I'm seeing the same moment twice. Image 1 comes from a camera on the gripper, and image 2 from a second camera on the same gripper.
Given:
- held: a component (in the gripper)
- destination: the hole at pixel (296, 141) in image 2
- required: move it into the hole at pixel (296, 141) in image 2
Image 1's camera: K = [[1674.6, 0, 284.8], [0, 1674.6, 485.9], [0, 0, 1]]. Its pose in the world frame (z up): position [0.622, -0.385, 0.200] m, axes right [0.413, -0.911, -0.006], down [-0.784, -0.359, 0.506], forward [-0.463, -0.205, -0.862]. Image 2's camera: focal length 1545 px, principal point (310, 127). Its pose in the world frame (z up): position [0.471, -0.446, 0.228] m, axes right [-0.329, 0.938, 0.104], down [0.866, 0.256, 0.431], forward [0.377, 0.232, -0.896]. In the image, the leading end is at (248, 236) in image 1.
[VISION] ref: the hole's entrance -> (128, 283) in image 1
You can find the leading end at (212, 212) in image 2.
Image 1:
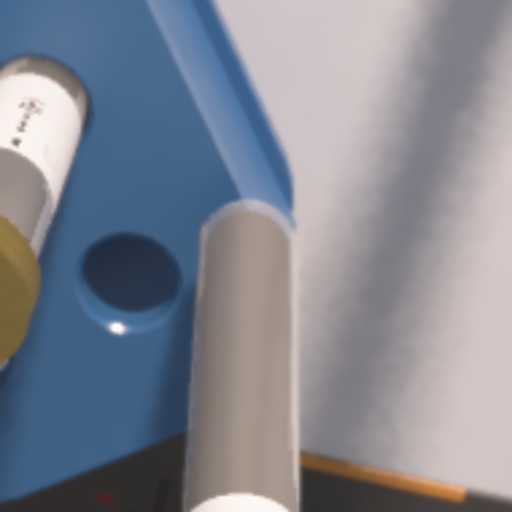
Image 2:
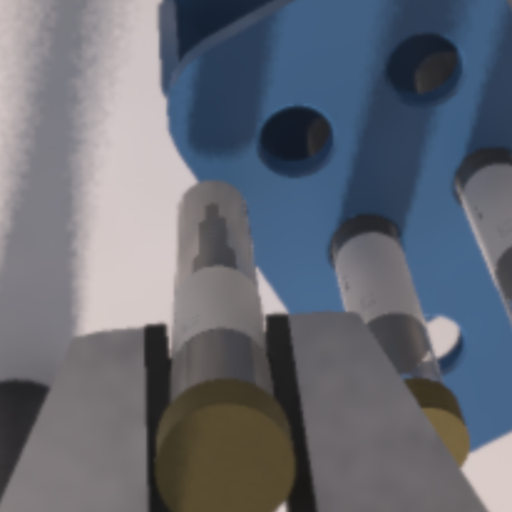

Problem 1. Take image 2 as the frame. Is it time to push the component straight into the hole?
Not yet. Swing the component's back end 14 deg away from the camera, pivoting on its leading end. Move the component 12.8 mm right and 6.5 mm towards the camera. Then push it straight in.
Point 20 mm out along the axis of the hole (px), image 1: (109, 370)
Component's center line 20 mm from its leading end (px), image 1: (244, 369)
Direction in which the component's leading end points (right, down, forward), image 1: [0.00, -0.70, 0.71]
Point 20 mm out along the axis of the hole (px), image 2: (312, 211)
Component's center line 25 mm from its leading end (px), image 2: (215, 266)
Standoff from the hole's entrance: 4.4 mm
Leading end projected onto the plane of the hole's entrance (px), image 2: (210, 197)
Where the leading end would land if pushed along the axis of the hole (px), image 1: (249, 220)
